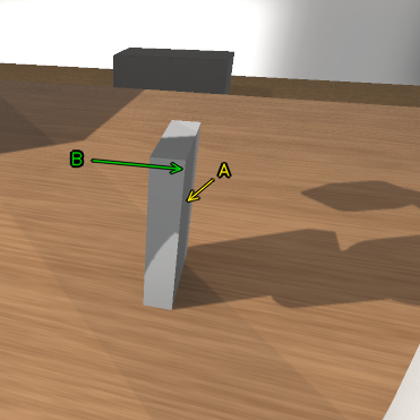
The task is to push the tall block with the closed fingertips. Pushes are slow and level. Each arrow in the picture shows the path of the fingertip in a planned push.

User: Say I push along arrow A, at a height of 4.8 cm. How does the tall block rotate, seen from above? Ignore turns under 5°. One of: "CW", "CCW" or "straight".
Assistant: straight
